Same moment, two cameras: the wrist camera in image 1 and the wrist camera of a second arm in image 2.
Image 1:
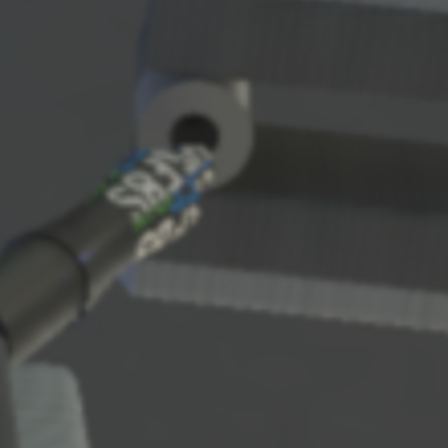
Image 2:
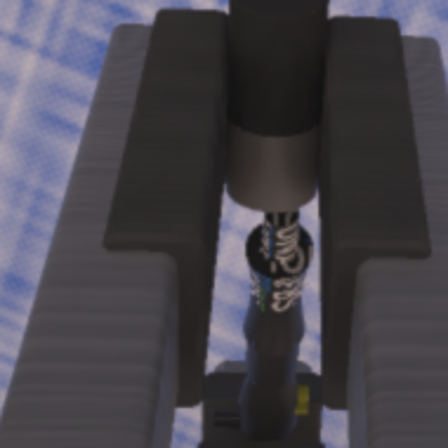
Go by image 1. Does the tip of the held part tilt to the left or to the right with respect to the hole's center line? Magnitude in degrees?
24° right
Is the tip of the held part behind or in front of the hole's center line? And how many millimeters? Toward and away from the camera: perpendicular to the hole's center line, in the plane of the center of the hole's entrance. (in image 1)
1.3 mm behind
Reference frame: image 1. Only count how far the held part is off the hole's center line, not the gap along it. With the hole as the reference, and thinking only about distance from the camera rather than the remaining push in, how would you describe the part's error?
Further from the camera than the target
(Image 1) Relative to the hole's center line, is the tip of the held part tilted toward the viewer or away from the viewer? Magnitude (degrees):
5° away
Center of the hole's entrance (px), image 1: (194, 136)
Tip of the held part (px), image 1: (193, 164)
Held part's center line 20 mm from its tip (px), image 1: (97, 239)
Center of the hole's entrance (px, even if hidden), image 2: (271, 186)
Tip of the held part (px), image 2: (282, 211)
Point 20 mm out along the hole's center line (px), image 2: (265, 324)
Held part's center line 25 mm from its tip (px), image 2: (275, 309)
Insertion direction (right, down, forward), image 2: [0.08, -0.89, -0.44]
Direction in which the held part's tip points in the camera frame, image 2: [0.10, -0.62, -0.78]
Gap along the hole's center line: 3.4 mm
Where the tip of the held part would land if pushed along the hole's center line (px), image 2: (283, 186)
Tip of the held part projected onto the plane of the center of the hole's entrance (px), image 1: (192, 150)
